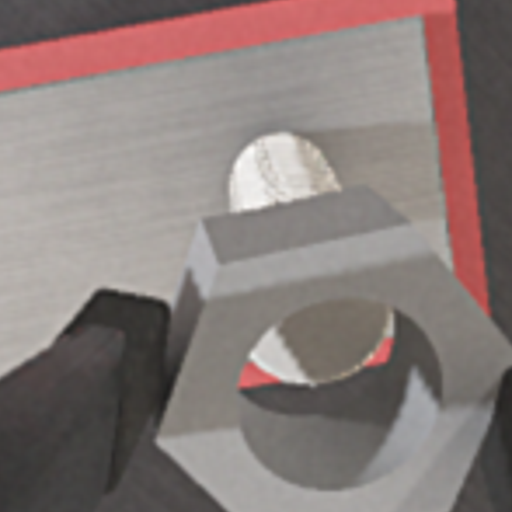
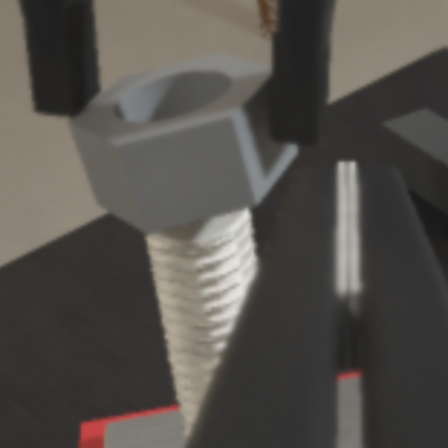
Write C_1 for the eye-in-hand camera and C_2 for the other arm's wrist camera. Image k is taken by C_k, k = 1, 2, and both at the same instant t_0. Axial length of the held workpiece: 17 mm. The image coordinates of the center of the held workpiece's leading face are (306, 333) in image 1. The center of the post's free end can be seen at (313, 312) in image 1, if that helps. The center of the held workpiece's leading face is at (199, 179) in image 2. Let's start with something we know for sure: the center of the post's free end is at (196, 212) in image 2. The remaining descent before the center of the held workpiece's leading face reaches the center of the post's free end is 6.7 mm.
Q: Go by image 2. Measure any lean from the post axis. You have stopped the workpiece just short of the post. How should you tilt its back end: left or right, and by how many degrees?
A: Right, 7°
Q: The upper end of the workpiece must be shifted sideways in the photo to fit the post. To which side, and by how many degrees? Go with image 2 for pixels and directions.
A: Right, 7°
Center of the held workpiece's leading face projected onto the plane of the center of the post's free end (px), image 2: (204, 211)
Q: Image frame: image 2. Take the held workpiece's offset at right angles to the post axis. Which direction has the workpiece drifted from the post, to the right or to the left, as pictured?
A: It has drifted to the right.
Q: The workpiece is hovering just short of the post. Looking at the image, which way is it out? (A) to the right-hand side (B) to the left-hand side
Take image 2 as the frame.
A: A
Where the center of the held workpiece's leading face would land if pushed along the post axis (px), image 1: (302, 314)
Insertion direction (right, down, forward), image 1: [-0.04, -0.29, 0.95]
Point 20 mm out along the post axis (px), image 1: (330, 378)
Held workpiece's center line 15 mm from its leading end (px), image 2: (176, 105)
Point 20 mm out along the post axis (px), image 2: (179, 114)
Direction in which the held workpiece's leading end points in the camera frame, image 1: [-0.17, -0.31, 0.94]
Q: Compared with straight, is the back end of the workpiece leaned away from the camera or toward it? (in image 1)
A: Away from the camera
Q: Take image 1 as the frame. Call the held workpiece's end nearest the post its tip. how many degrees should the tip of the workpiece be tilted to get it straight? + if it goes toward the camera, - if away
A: -3°
